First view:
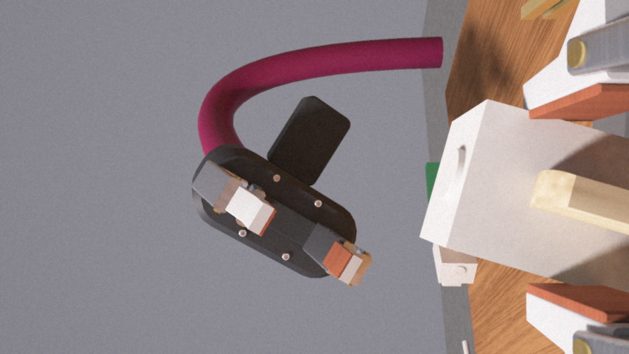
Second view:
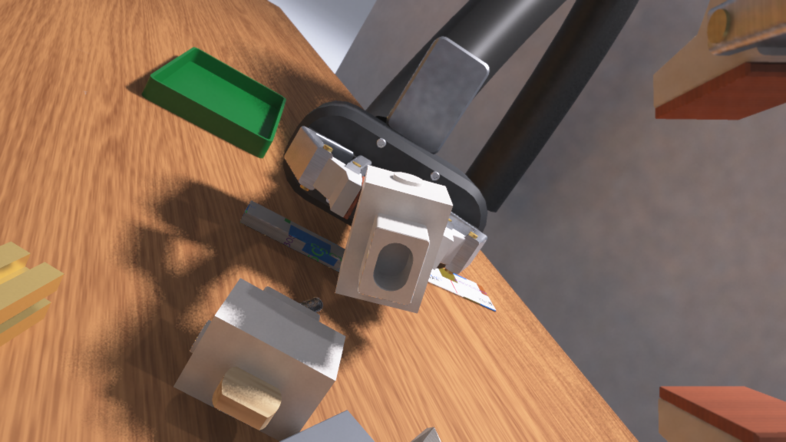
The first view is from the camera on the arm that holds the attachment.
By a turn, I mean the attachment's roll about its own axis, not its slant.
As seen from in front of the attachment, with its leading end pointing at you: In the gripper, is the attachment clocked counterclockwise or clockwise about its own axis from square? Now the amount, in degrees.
Counterclockwise, 16.0°
